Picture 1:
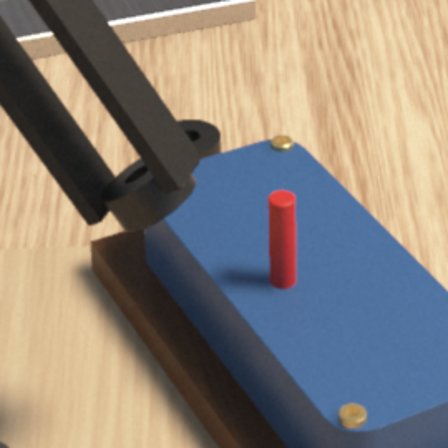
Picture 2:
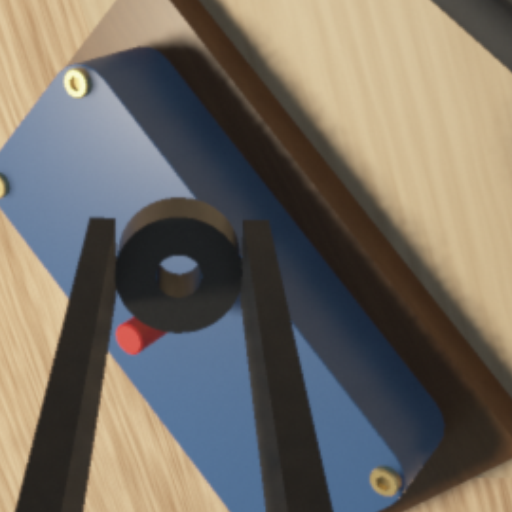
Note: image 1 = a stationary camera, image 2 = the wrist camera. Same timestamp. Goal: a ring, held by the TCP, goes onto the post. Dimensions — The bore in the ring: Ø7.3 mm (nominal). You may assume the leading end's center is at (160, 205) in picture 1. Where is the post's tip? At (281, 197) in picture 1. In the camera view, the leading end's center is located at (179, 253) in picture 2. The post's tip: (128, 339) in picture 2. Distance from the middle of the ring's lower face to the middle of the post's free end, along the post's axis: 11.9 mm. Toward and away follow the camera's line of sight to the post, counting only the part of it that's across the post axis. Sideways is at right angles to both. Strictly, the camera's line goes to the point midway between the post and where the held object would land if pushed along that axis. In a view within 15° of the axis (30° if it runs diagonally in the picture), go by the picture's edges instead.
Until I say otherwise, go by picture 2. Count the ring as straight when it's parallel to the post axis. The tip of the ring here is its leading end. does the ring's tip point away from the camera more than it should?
yes
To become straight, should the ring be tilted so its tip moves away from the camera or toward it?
It should be tilted so its tip moves toward the camera.
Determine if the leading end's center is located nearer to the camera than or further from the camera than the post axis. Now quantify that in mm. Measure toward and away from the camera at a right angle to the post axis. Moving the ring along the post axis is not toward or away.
Nearer, 33 mm
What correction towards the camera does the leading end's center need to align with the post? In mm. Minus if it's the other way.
-33
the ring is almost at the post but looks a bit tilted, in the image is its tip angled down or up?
its tip is angled up.
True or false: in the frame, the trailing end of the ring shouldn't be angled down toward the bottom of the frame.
True
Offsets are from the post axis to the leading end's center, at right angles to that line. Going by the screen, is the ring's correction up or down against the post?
The correction is down on the screen.
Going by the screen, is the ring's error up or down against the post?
The error is up on the screen.
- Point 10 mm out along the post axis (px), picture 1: (281, 163)
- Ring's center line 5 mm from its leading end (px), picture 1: (148, 188)
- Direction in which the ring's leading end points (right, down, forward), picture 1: [0.53, 0.80, 0.27]
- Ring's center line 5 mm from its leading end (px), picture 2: (178, 265)
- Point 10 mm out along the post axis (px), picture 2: (97, 360)
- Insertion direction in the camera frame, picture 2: [0.53, -0.35, 0.77]
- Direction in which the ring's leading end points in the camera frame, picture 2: [-0.02, -0.42, 0.91]
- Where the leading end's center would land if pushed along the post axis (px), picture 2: (216, 231)
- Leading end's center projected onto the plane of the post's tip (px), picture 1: (162, 246)
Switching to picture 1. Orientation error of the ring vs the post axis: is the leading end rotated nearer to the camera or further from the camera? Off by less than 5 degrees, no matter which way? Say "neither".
Nearer
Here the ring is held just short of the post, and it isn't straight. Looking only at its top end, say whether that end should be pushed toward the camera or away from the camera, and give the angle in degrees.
Toward the camera, 13°
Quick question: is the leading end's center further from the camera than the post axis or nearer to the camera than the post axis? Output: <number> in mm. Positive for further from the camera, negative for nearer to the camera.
-18
